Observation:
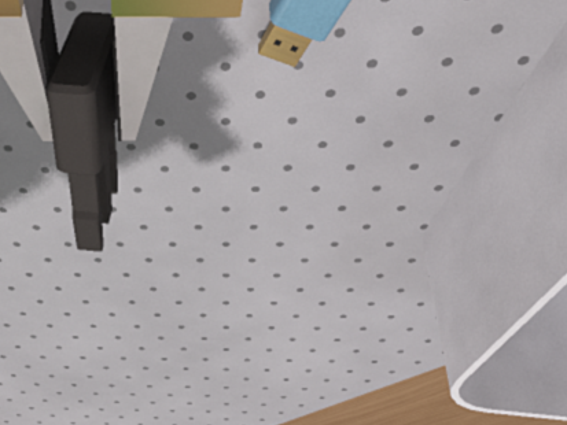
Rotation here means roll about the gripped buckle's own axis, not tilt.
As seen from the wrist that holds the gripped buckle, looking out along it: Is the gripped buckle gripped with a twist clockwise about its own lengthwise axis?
Yes

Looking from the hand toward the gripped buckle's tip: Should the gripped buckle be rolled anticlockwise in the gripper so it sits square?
Yes

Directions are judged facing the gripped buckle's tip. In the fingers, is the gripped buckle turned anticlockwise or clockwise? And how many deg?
9° anticlockwise

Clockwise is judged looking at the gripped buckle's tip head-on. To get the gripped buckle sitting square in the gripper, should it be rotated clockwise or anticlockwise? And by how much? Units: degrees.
9° clockwise
